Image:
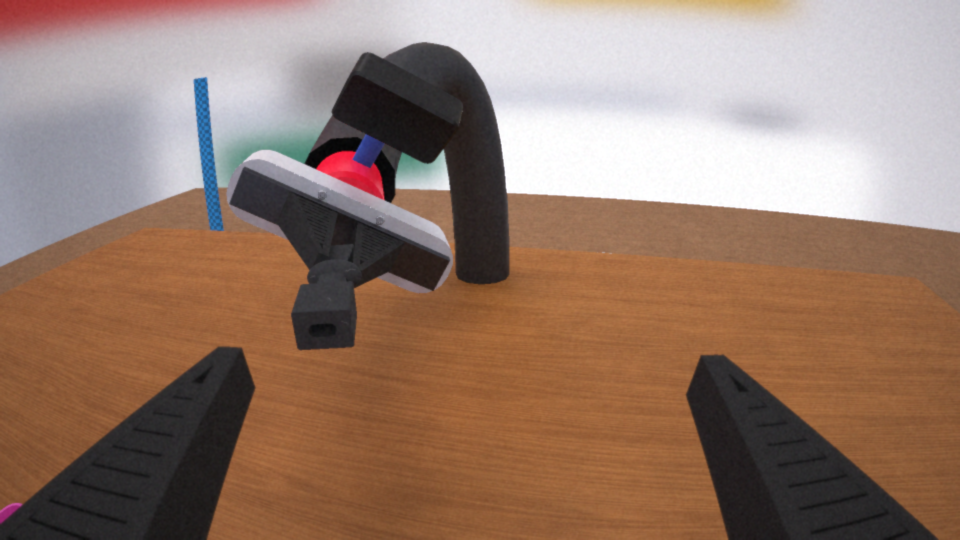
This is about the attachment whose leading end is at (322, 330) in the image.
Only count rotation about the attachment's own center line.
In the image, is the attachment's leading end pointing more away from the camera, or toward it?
toward

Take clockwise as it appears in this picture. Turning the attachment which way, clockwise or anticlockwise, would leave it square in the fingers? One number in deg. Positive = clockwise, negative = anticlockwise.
30

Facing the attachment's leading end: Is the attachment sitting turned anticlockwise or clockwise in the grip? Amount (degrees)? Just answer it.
30 degrees anticlockwise
